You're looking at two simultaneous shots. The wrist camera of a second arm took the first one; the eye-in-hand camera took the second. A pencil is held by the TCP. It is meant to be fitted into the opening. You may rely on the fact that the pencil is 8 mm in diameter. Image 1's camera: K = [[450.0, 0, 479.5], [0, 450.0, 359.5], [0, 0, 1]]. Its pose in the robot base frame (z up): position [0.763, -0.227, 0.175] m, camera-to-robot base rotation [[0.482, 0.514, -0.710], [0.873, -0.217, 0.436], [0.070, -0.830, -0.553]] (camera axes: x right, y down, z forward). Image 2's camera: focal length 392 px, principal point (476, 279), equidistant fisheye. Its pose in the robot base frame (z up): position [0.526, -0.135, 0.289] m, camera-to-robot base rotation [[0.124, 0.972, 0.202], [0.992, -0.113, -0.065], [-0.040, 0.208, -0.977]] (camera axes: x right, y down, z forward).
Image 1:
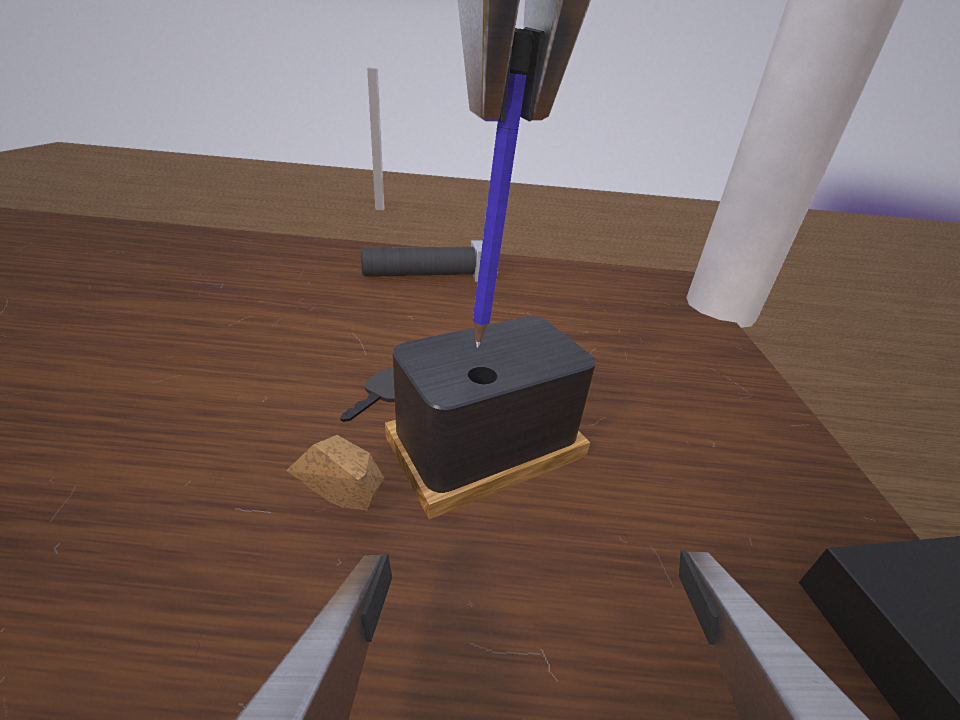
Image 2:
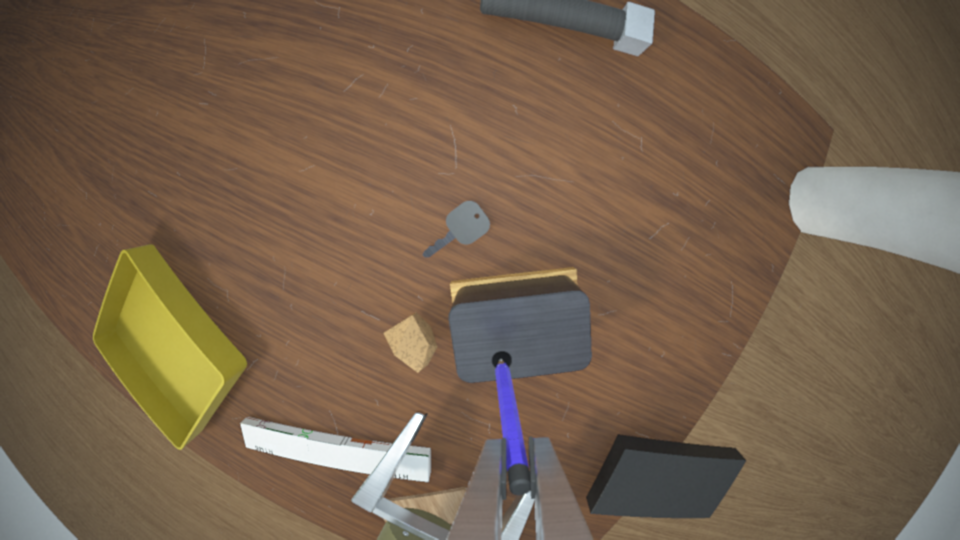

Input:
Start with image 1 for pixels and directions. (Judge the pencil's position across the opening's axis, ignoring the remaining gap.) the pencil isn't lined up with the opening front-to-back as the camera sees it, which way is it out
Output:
back, away from the camera
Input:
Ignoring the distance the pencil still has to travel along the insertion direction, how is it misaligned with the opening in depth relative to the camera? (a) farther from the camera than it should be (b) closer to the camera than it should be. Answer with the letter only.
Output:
a
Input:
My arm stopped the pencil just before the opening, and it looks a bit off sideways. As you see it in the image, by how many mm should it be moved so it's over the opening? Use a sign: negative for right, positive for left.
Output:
-3 mm
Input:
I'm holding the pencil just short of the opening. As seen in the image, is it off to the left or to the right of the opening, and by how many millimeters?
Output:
To the left, 3 mm
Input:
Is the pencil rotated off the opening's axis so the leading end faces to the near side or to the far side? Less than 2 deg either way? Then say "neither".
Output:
neither
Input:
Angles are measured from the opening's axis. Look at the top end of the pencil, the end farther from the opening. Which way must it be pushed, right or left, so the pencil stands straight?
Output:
Left
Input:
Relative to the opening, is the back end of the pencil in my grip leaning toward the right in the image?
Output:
Yes
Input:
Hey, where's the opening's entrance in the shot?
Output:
(482, 375)
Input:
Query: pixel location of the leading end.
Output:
(477, 347)
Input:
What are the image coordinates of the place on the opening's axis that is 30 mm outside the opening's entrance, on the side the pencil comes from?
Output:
(488, 314)
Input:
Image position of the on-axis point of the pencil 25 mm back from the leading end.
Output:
(484, 294)
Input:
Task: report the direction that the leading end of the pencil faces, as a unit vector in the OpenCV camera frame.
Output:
[-0.12, 0.83, 0.55]
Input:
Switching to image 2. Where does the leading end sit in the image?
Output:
(500, 359)
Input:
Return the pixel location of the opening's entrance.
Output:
(501, 360)
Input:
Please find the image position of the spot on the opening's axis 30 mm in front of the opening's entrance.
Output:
(502, 381)
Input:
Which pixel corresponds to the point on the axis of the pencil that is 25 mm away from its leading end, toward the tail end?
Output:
(503, 378)
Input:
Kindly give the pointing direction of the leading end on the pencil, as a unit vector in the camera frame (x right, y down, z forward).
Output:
[-0.01, -0.22, 0.98]
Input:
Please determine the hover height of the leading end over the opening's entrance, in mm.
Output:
12 mm
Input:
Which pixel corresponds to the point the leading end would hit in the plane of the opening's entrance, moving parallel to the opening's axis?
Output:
(500, 352)
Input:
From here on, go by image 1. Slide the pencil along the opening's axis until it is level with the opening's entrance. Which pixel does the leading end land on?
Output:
(475, 368)
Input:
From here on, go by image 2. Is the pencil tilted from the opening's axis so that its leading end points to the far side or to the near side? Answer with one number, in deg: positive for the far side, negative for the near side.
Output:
-1
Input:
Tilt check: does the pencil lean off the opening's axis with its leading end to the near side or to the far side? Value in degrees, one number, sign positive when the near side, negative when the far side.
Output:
1
